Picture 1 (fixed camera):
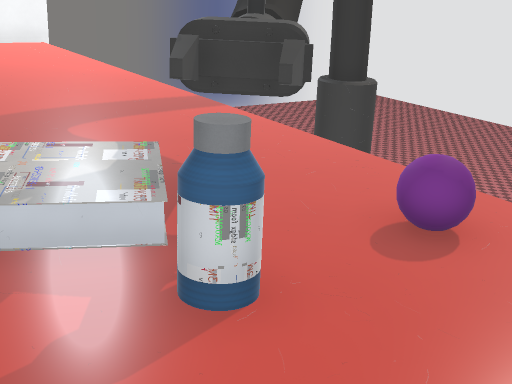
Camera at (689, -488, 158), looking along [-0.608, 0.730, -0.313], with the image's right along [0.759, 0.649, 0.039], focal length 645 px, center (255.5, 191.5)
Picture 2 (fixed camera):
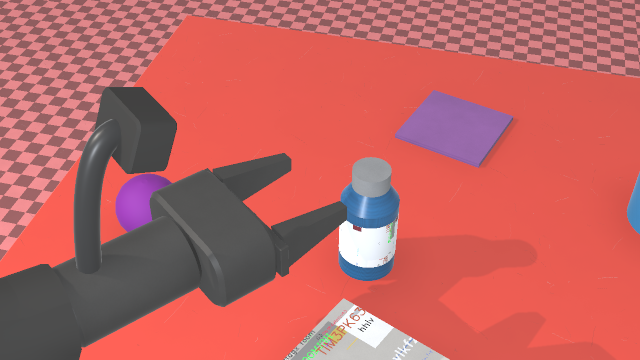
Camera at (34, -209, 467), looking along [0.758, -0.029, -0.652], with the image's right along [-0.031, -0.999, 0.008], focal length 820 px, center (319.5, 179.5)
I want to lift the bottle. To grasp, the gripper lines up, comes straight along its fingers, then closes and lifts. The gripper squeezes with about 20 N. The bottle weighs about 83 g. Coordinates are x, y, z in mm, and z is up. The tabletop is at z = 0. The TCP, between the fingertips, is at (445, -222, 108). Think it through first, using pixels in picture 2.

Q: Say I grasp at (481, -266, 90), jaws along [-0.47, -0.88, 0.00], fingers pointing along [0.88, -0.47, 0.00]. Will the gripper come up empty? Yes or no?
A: Open fingertips: (342, 159) and (411, 181)
Their height above the table: 90 mm
Way in: clear.
The fingers overlap it by 18 mm from their tips.
Width at the pads: 27 mm
Once gripped, the pads press on it head-on.
Weight: about 83 g
Center of mass: (368, 222)
The pads can hold that.
Answer: No
